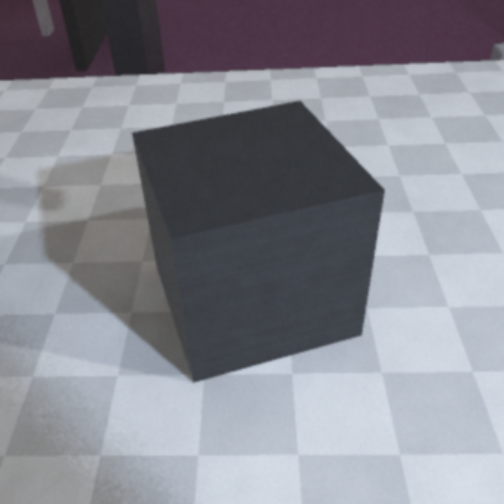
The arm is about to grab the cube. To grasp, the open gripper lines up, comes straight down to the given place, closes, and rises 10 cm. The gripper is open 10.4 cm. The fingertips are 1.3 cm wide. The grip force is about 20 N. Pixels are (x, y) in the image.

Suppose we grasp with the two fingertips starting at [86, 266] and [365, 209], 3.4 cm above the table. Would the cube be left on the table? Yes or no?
No
